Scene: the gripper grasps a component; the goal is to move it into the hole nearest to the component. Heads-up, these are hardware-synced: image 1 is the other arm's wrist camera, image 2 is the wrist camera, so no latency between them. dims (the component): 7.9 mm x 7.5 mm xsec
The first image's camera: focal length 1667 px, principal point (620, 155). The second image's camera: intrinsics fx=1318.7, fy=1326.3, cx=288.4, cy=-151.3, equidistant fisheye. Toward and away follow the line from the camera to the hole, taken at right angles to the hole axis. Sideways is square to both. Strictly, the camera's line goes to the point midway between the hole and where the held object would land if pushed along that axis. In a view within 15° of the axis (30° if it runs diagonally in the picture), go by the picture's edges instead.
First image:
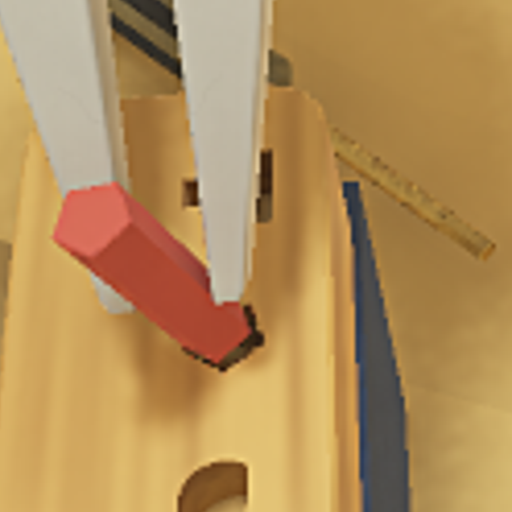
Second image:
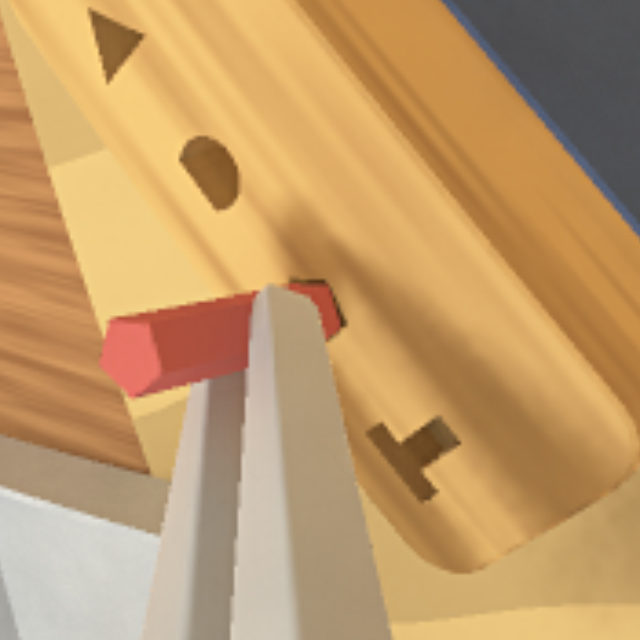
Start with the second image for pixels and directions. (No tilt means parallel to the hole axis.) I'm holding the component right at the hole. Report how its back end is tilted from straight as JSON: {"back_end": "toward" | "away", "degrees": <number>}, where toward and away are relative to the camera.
{"back_end": "toward", "degrees": 10}
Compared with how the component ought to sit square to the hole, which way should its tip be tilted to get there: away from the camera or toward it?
Toward it
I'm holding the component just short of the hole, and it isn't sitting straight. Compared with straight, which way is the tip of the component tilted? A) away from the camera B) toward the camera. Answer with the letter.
A
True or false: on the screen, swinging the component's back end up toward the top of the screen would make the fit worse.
True
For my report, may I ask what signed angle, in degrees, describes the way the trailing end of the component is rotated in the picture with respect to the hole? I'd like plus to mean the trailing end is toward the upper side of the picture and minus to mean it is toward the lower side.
+10°
